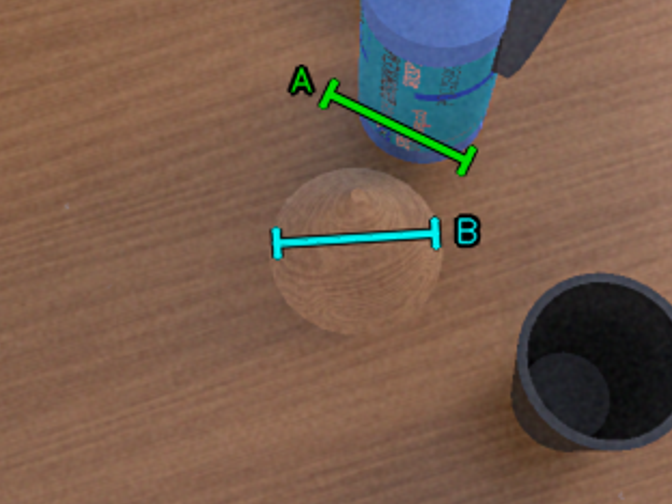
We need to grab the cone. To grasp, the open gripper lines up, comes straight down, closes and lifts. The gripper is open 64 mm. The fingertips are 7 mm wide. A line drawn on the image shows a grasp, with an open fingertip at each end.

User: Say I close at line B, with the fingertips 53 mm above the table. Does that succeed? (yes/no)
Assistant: no
